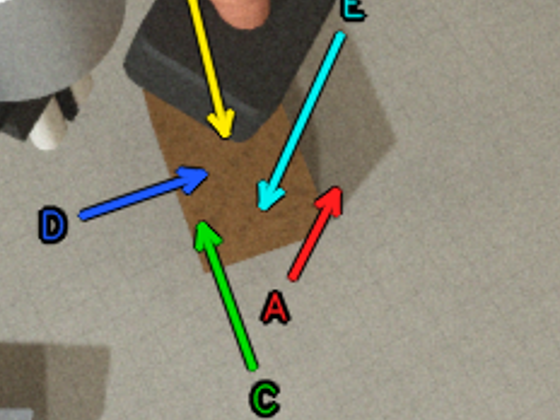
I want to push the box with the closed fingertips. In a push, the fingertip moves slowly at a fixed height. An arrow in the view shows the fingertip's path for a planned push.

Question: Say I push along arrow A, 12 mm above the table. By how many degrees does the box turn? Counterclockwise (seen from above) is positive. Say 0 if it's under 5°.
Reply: 28
